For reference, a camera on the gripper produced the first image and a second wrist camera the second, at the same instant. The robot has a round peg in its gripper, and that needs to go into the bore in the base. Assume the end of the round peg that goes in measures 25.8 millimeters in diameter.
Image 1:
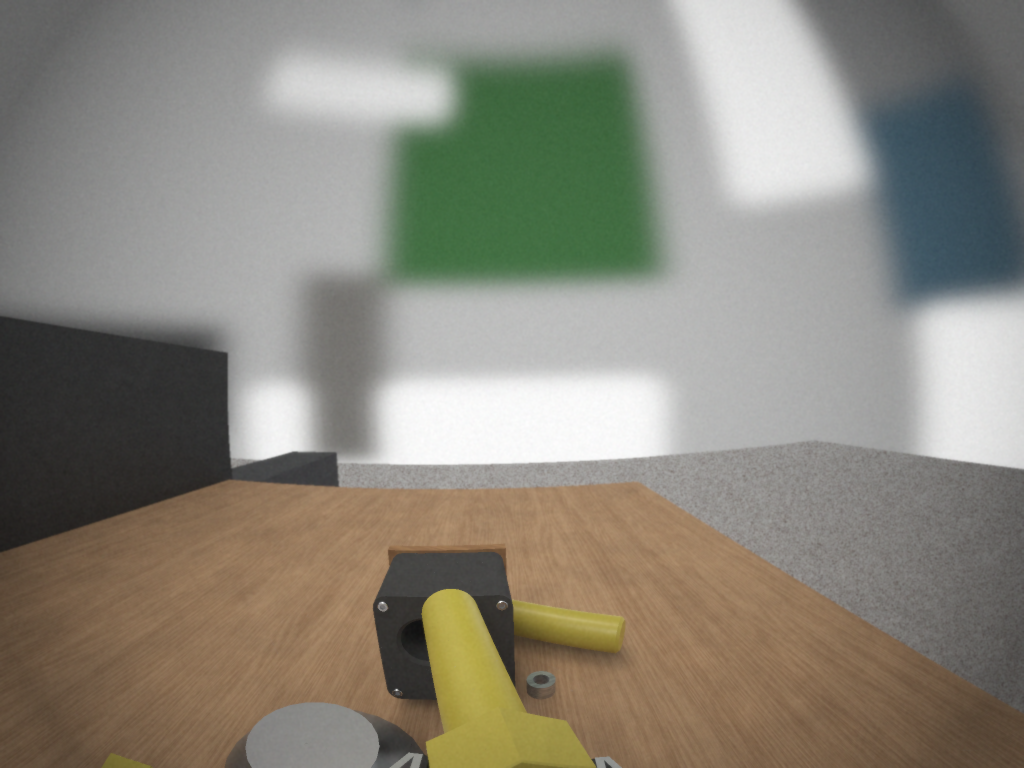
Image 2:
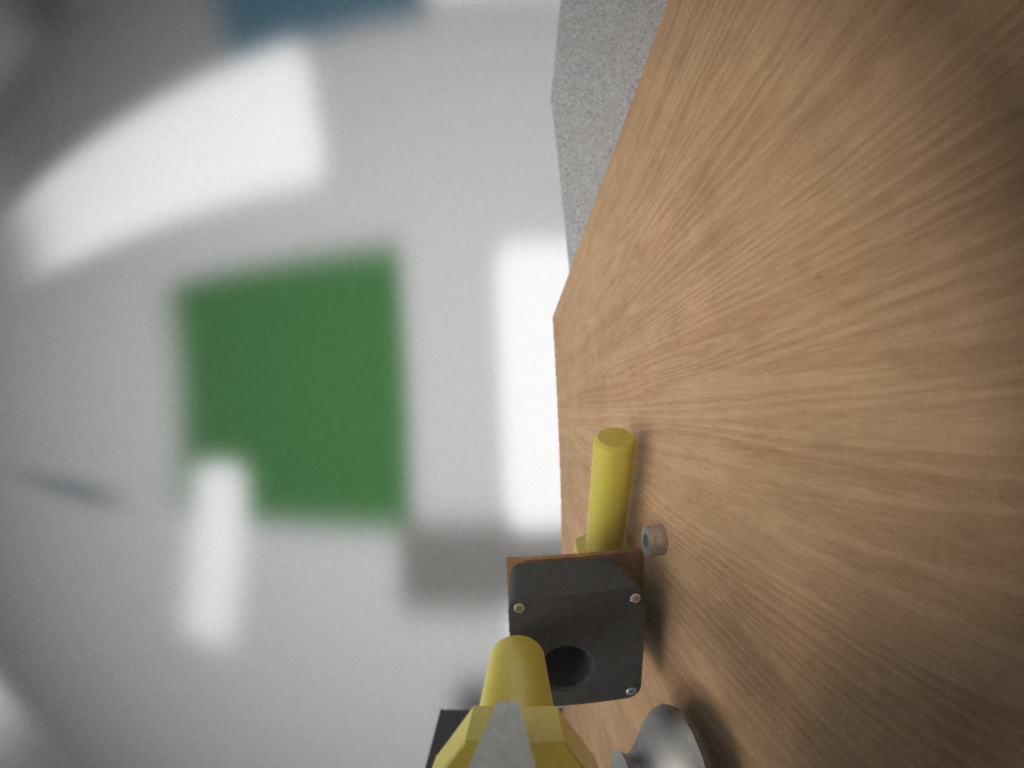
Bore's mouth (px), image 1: (426, 643)
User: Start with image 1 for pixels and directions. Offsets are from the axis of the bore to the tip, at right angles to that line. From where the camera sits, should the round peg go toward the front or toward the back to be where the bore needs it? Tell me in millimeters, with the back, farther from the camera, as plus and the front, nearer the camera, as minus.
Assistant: +26 mm
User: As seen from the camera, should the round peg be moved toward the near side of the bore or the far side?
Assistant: far
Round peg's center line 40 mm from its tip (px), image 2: (516, 690)
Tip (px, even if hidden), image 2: (517, 657)
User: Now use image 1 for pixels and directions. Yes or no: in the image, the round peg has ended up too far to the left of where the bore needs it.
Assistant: No
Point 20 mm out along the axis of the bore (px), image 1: (423, 666)
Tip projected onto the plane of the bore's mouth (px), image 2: (517, 650)
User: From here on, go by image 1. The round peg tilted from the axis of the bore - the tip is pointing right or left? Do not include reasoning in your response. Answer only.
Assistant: Left
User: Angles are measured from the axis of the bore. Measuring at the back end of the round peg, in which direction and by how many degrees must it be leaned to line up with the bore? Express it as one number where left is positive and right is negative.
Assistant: +10°
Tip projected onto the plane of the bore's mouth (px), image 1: (449, 603)
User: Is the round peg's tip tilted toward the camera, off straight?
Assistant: No.
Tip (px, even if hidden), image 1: (449, 611)
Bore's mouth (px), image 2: (566, 669)
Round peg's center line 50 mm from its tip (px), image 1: (469, 675)
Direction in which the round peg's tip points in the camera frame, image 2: [0.02, 0.30, 0.95]
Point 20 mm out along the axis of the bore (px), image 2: (570, 689)
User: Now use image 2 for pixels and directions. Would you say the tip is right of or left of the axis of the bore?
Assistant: Left
